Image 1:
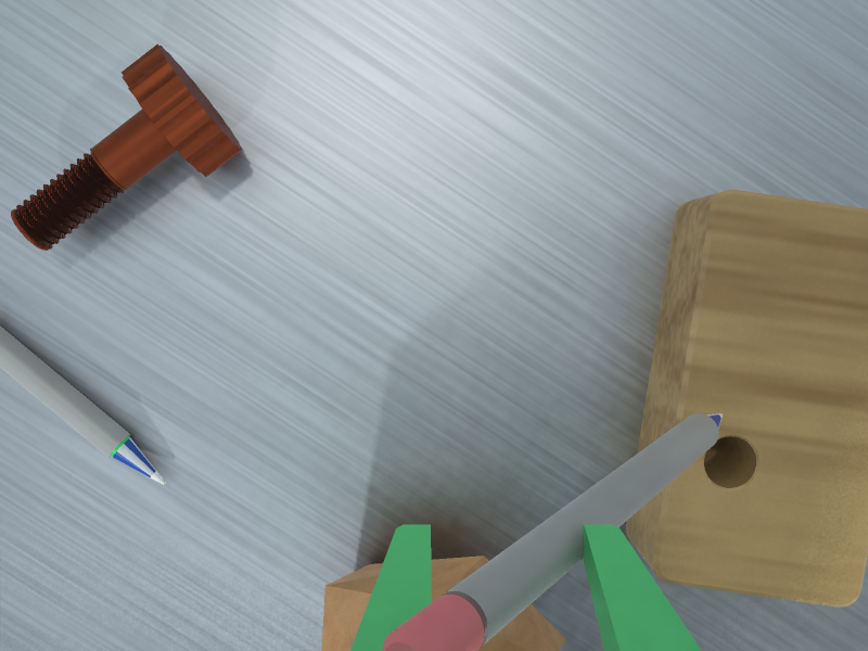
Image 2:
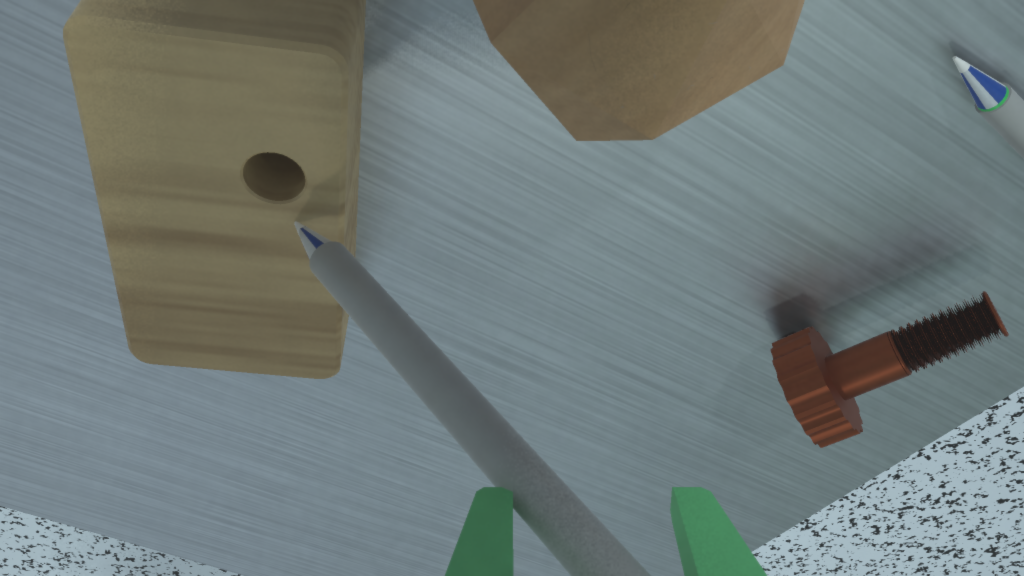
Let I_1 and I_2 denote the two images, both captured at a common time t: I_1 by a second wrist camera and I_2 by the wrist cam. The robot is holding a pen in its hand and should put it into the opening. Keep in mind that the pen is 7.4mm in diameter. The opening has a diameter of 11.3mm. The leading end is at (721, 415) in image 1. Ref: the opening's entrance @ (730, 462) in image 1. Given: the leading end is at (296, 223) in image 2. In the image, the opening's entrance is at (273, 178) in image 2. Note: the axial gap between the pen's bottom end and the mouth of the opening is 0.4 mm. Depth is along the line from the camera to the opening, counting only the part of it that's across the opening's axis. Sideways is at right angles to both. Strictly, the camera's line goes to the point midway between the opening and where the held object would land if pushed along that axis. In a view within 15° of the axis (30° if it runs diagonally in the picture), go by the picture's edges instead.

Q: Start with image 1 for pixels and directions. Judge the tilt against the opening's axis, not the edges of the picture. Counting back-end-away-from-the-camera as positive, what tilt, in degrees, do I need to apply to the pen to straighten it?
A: 28 degrees
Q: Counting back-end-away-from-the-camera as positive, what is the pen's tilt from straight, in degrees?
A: -28 degrees
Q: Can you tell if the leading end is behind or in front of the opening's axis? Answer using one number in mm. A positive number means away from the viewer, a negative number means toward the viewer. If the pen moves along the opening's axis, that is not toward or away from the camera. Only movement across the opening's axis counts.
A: -7
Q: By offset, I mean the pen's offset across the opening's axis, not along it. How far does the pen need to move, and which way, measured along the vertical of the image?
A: 8 mm toward the bottom
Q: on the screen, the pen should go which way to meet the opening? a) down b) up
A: a
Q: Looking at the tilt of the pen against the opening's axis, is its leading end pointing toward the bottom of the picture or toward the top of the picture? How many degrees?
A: up, 21 degrees
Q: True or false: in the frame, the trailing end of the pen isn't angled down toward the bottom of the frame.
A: False
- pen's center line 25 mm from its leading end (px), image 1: (682, 445)
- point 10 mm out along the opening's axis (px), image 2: (263, 214)
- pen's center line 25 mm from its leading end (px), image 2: (355, 289)
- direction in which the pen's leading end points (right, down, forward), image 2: [-0.56, -0.50, 0.66]
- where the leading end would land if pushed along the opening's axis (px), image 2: (296, 221)
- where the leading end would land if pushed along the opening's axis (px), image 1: (720, 414)
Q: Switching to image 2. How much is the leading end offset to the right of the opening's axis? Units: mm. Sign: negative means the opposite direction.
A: +6
